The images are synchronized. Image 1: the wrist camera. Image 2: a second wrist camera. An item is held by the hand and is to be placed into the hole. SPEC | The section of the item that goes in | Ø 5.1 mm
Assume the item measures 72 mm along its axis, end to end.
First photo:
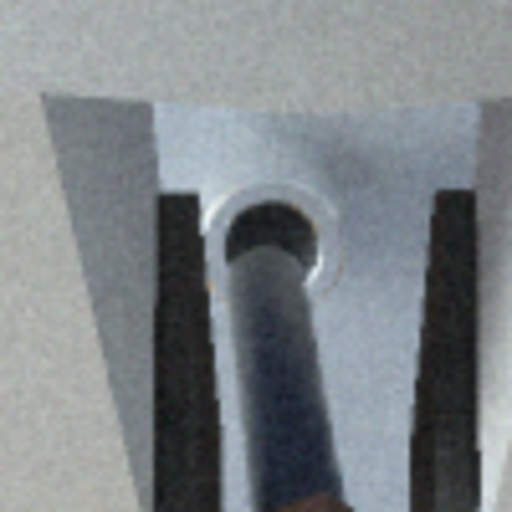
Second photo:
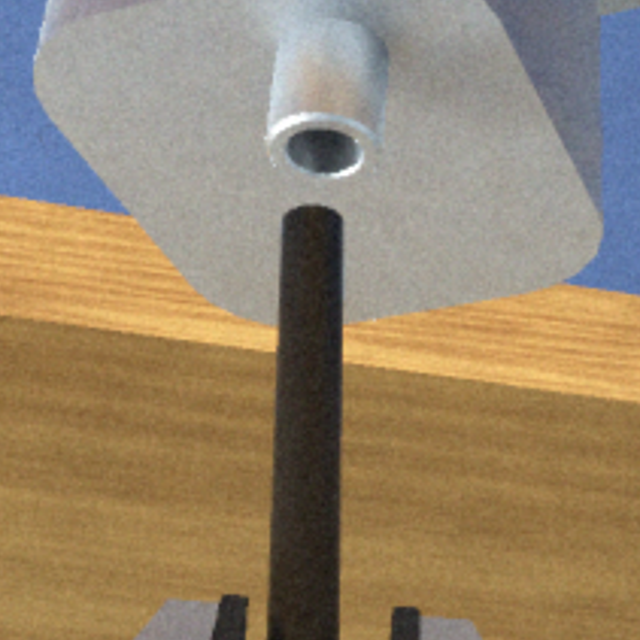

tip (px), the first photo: [265, 285]
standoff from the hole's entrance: 7.2 mm
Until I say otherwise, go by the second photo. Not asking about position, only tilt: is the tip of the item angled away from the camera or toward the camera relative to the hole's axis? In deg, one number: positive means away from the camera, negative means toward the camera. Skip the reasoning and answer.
0.6
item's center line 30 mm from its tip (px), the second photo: [304, 564]
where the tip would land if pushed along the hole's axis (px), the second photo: [319, 153]
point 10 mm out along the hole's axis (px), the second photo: [313, 252]
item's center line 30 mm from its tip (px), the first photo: [291, 456]
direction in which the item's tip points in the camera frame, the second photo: [-0.02, -0.80, 0.61]
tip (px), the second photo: [312, 223]
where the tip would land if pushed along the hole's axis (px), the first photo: [266, 250]
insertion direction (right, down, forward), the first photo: [0.02, -0.46, 0.89]
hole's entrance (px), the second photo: [323, 153]
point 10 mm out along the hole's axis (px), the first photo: [269, 299]
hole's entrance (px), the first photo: [271, 250]
